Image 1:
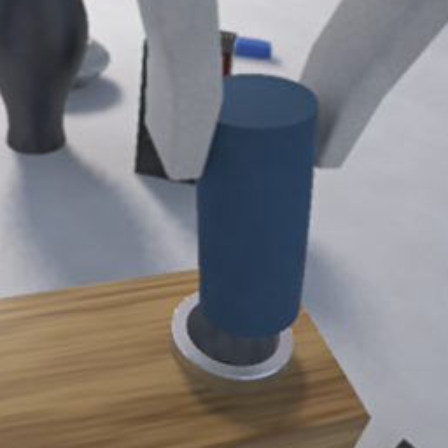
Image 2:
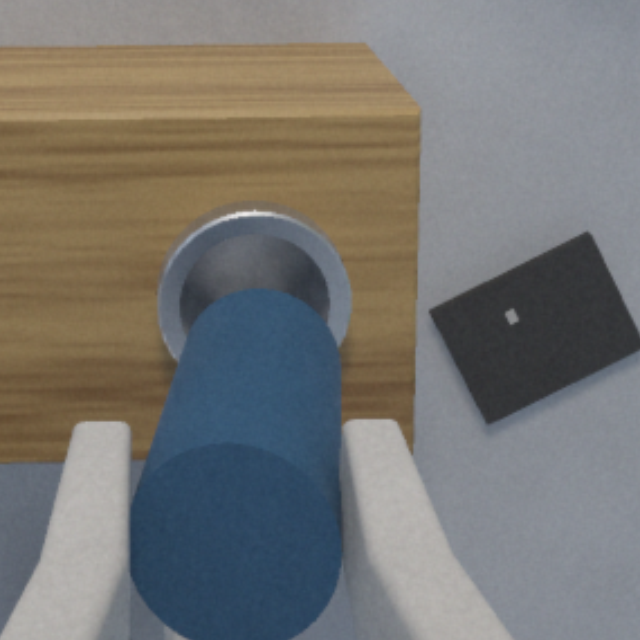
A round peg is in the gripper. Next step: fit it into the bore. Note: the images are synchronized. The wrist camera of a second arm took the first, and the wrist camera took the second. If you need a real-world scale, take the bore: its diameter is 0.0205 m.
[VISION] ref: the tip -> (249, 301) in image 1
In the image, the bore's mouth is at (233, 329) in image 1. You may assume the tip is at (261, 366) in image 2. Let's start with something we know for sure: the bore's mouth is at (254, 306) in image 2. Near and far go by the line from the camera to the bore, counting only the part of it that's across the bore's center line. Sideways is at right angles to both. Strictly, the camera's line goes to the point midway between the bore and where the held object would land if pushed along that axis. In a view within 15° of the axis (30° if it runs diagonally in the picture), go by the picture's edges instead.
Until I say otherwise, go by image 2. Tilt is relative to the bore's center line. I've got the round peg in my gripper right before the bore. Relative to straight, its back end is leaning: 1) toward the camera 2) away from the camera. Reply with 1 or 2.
1

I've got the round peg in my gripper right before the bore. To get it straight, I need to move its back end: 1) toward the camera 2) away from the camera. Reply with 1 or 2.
2

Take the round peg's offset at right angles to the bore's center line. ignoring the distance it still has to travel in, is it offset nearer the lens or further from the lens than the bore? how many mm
further from the lens, 3 mm

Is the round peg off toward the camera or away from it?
away

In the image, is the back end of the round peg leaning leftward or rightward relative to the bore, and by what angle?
Leftward, 7.6°

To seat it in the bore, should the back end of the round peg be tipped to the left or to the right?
right
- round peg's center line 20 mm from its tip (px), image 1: (253, 217)
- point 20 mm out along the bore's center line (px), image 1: (252, 256)
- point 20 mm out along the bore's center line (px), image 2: (268, 374)
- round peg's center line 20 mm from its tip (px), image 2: (249, 436)
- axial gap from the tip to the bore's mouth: 11 mm
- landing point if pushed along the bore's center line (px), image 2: (254, 328)
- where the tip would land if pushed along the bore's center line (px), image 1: (239, 340)
